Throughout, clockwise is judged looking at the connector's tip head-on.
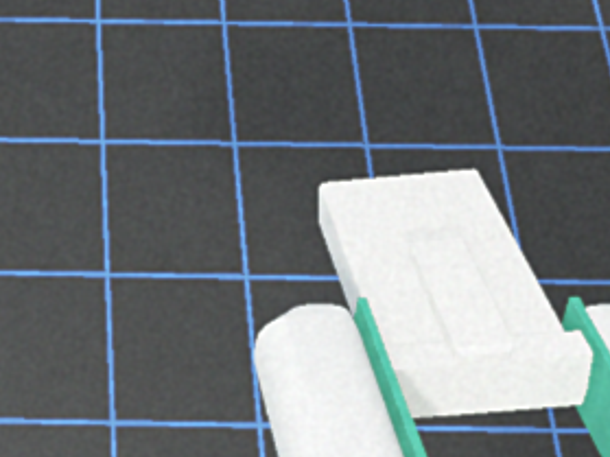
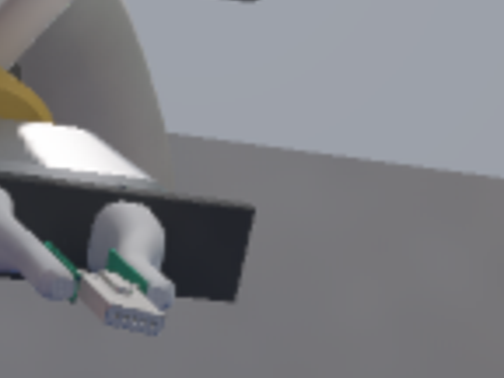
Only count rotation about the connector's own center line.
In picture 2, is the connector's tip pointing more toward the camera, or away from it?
toward
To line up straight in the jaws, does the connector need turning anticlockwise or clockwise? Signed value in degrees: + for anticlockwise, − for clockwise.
+6.7
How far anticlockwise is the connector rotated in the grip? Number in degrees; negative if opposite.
-6.7
